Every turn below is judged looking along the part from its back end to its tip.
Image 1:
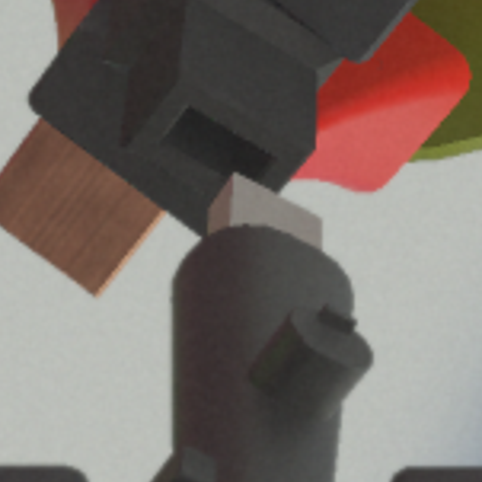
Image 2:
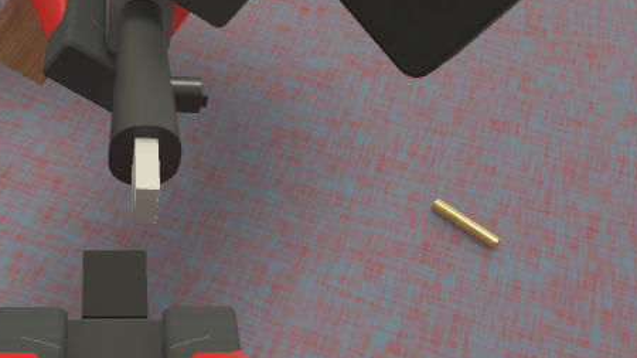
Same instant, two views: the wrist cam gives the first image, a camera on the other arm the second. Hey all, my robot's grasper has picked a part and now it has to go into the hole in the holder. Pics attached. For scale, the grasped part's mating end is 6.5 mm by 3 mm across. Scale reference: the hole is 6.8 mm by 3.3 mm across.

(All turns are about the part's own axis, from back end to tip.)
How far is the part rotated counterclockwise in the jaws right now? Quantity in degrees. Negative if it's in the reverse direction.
-30.7
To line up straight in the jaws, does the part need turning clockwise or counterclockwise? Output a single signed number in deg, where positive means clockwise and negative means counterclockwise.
-30.7
